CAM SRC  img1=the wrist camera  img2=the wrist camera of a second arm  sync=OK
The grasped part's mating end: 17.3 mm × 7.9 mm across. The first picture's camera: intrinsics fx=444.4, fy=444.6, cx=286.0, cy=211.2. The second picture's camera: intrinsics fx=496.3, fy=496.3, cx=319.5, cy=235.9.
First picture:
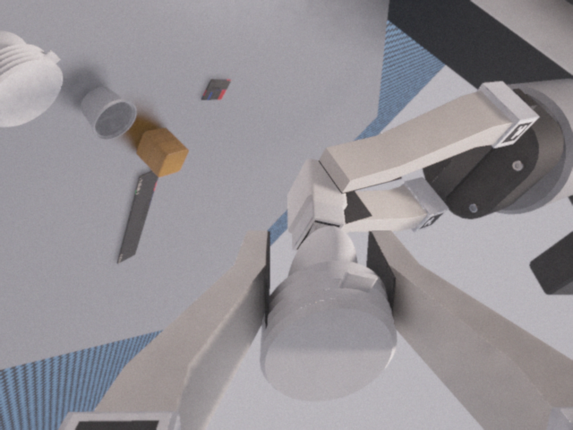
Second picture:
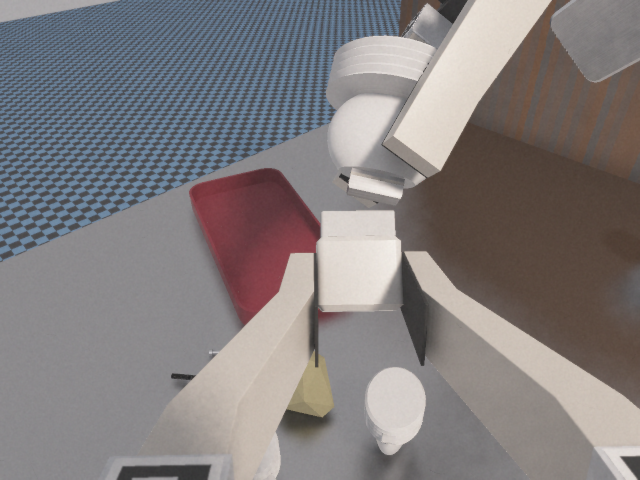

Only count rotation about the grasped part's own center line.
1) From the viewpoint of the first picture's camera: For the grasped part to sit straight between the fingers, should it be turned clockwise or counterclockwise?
Counterclockwise
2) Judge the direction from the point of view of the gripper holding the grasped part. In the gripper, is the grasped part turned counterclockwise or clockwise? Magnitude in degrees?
Clockwise, 17°
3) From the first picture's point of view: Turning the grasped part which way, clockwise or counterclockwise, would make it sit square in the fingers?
Counterclockwise
